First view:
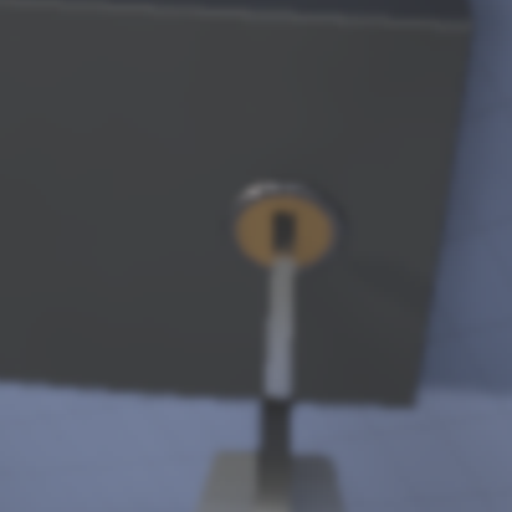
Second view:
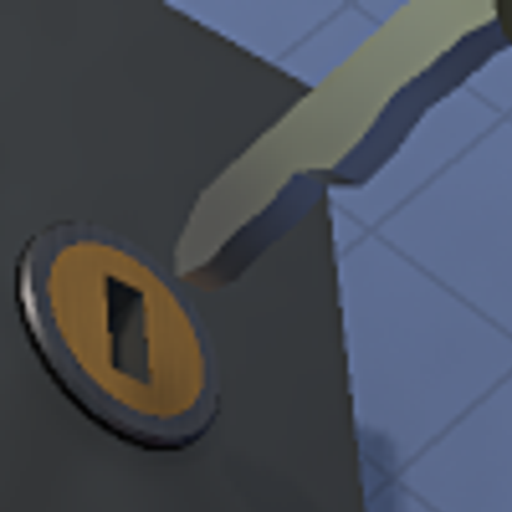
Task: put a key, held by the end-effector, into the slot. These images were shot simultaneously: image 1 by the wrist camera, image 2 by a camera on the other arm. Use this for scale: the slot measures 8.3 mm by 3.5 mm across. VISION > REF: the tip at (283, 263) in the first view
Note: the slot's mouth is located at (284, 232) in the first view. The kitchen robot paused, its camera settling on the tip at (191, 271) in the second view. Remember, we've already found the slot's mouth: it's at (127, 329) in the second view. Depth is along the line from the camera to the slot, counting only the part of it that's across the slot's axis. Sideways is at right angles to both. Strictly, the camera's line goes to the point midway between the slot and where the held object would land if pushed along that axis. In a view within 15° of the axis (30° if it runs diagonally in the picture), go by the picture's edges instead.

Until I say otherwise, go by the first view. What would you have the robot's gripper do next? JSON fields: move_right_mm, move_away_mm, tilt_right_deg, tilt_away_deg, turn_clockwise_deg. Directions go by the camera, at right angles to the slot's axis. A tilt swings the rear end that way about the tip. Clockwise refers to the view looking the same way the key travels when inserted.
{"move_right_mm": -0.1, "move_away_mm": 0.1, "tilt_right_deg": 0, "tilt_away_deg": 0, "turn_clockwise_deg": 0}
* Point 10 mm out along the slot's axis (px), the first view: (281, 279)
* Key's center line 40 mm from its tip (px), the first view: (272, 491)
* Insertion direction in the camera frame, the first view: [0.00, -0.50, 0.87]
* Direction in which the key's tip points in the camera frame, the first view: [0.00, -0.50, 0.87]
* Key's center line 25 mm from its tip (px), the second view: (452, 38)
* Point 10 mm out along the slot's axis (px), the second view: (220, 245)
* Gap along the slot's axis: 6.9 mm
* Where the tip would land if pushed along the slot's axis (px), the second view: (128, 328)
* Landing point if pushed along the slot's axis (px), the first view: (284, 232)
